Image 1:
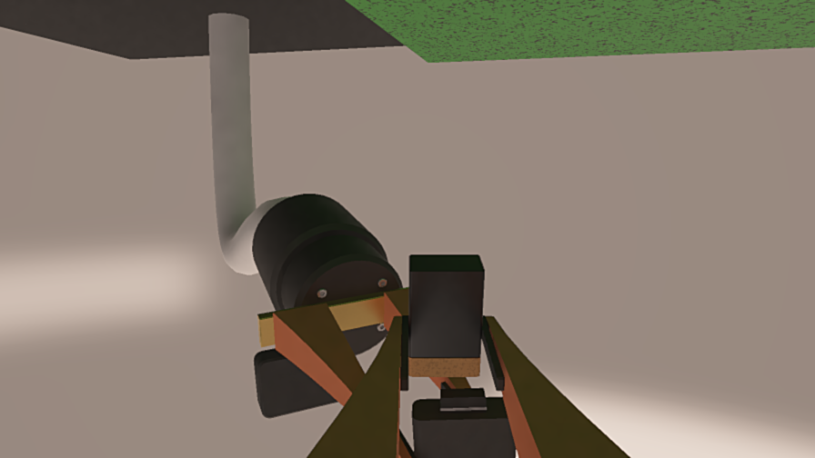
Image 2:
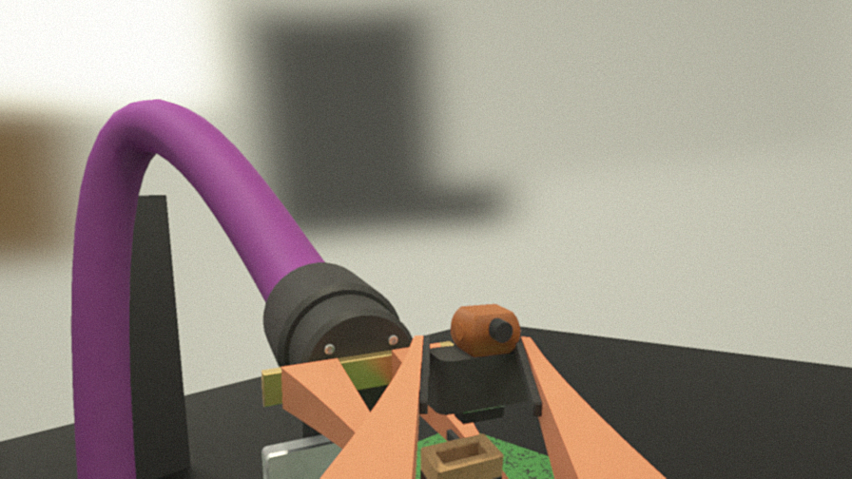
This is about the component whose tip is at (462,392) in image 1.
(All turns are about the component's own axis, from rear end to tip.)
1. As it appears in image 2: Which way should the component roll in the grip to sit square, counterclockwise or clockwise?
clockwise

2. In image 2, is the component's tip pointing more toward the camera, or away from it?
away

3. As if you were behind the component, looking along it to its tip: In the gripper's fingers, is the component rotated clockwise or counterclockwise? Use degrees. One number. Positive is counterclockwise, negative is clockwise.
27

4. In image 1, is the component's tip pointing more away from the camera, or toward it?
toward
